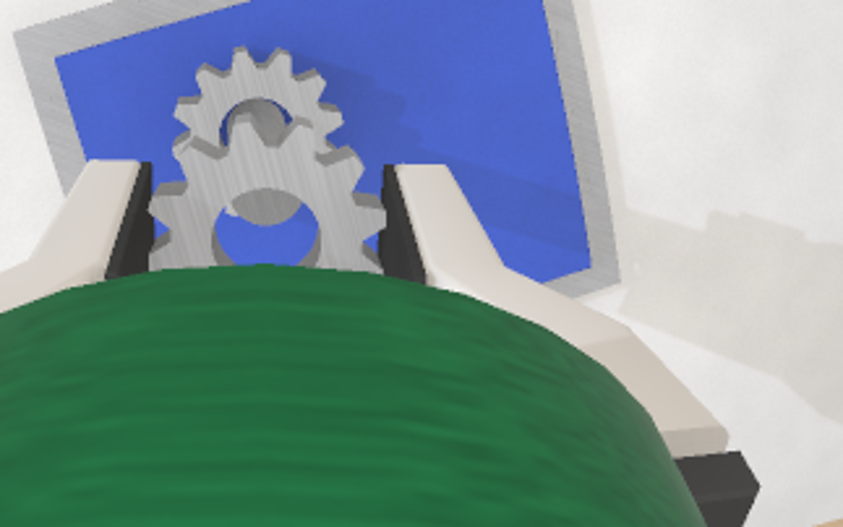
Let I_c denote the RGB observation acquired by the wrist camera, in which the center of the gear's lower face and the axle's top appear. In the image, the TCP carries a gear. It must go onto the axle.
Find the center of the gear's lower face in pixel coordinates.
(266, 224)
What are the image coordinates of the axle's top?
(266, 189)
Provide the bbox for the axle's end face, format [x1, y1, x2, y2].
[228, 152, 304, 225]
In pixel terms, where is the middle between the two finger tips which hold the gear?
(266, 219)
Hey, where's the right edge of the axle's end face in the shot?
(304, 183)
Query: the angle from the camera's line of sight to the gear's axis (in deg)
15°
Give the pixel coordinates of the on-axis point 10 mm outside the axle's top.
(269, 207)
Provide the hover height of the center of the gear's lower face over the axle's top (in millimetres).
6.2 mm
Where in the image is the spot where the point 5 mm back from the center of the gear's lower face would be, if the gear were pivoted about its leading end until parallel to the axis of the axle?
(268, 235)
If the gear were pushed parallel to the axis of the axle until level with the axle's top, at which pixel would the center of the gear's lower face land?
(265, 212)
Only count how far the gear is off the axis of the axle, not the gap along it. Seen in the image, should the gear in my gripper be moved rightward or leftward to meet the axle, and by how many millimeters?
Rightward, 0.8 mm
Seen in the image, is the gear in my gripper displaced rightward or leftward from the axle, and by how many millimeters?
Leftward, 0.8 mm
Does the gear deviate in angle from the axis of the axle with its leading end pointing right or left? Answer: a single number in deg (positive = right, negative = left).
+2
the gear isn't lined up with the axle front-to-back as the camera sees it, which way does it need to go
forward, toward the camera
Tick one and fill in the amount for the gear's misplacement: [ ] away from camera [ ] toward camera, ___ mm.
Away from camera, 3.8 mm
